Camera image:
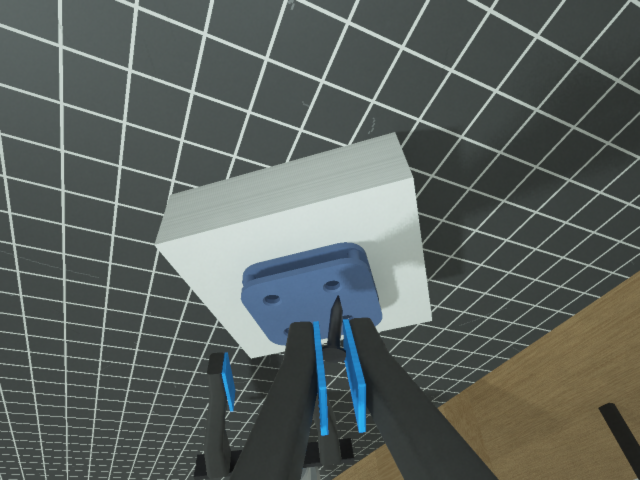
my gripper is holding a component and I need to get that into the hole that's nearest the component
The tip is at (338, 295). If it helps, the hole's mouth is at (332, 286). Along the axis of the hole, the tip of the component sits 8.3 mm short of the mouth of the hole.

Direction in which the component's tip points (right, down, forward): [0.11, -0.70, 0.70]
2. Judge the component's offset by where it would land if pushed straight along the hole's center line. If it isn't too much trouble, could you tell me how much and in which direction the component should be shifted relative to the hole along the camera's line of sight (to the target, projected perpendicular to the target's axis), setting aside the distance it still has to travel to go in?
4 mm away from the camera
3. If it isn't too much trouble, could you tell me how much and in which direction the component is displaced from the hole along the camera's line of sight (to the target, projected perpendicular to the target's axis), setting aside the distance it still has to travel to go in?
4 mm toward the camera
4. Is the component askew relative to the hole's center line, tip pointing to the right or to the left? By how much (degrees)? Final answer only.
Right, 10°
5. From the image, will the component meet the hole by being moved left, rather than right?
Yes
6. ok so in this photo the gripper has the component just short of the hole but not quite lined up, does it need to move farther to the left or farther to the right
farther to the left
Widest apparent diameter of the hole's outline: 16 px
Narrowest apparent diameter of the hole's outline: 10 px
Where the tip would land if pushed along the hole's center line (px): (336, 280)
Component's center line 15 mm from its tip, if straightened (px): (342, 325)
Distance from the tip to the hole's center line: 5 mm
